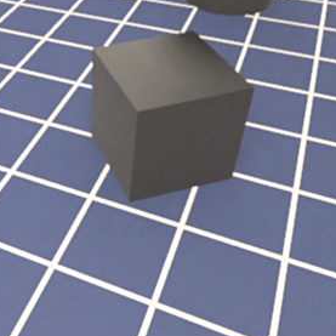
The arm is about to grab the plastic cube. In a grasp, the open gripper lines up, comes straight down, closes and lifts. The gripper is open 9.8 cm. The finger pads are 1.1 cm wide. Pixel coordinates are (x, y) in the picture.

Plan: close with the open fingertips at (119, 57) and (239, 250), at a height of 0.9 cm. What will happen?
It's held firmly, and lifts cleanly.
